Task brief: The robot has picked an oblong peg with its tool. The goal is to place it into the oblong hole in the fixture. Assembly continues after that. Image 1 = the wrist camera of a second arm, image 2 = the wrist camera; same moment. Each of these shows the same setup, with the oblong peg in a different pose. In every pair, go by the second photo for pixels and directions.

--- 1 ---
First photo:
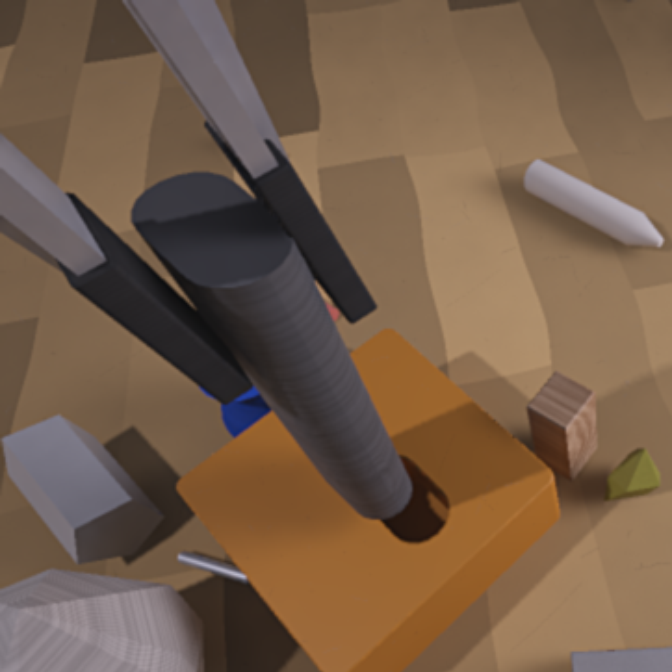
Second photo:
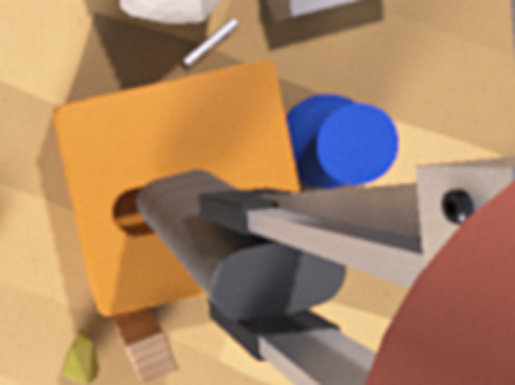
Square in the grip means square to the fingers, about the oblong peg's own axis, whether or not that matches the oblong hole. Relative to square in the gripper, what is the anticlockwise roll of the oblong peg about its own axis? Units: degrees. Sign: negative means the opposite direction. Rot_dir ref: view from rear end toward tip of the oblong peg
9
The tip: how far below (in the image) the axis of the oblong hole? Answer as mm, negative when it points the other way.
-5.9
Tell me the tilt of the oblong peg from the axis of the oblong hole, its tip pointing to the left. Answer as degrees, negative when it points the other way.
1
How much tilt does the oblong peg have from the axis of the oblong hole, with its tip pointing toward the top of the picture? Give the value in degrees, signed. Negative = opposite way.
5
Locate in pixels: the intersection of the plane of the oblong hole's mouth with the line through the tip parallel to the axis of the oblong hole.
(173,193)

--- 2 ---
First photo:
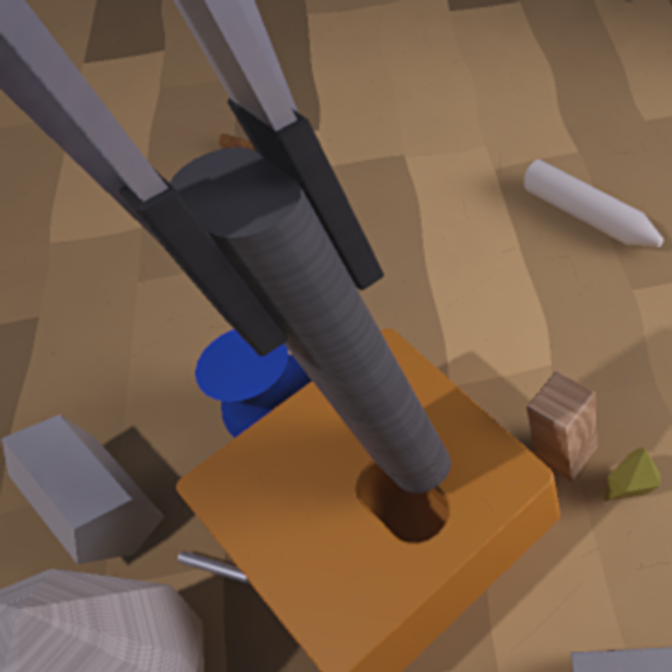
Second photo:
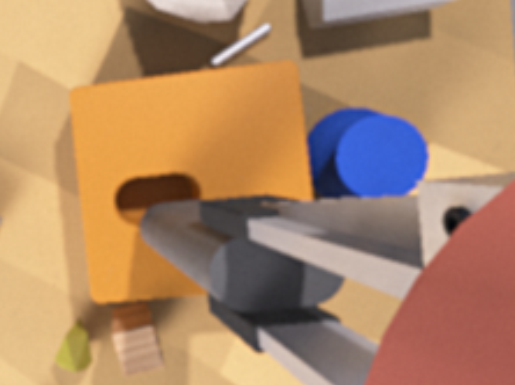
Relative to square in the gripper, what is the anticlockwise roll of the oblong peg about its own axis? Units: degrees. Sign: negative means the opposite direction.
1
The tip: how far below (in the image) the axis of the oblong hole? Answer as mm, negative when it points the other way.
10.0
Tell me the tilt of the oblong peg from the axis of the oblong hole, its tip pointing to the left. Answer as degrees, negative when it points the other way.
7
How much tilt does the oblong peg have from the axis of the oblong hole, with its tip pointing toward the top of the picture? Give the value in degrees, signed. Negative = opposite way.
0
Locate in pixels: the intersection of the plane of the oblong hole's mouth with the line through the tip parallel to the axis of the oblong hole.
(180,223)

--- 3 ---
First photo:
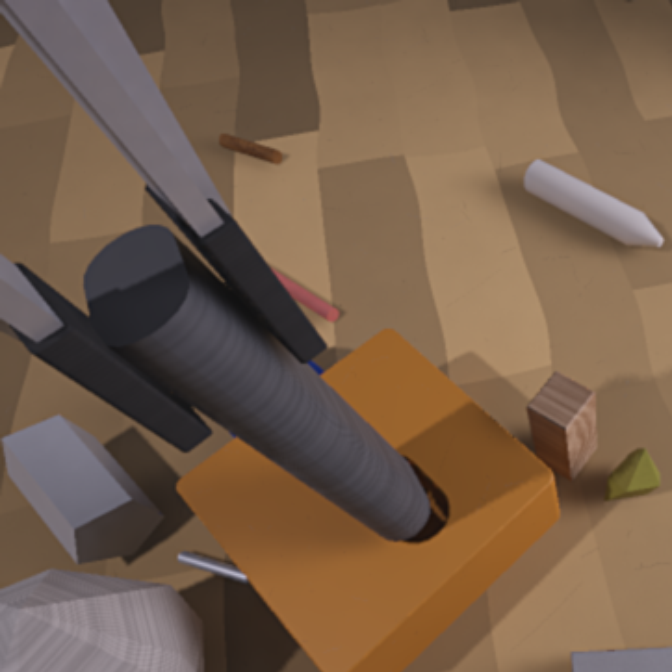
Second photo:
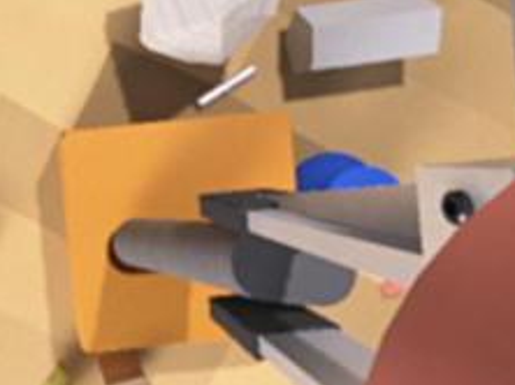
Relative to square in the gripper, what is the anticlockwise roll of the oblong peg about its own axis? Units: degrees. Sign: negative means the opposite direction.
-13
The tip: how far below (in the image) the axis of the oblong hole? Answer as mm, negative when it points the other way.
-2.0
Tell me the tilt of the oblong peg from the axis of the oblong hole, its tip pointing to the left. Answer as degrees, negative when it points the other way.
9
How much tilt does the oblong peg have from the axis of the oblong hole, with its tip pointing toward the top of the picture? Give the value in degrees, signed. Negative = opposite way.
-7
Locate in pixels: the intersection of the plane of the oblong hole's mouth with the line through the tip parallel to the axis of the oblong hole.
(152,242)

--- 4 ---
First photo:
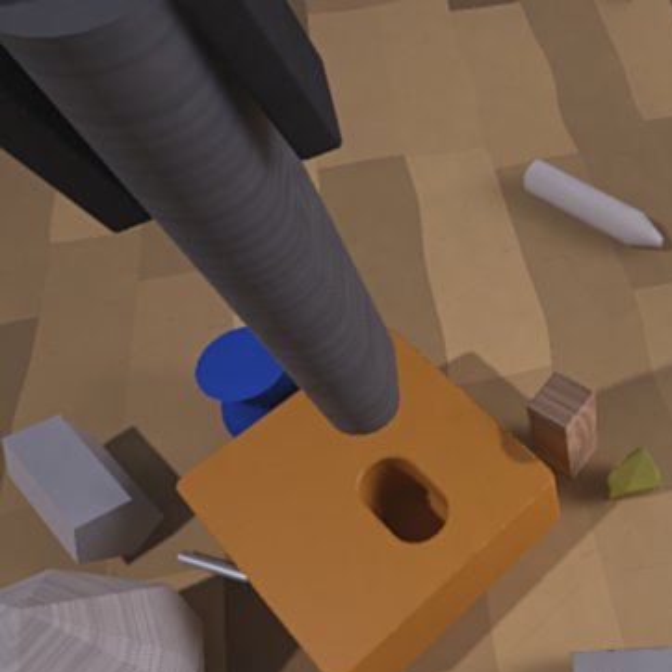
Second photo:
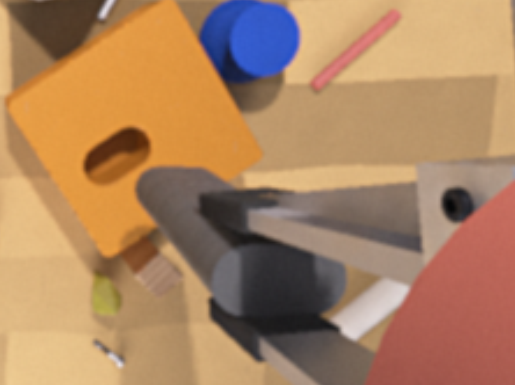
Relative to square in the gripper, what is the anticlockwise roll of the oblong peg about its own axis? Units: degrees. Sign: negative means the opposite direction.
-7
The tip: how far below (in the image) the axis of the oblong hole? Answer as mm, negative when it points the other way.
5.2
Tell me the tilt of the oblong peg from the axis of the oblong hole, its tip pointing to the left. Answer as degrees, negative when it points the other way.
-3
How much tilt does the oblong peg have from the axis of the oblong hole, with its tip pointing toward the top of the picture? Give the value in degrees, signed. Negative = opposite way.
1
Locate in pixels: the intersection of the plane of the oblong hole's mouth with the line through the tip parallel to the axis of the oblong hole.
(143,166)
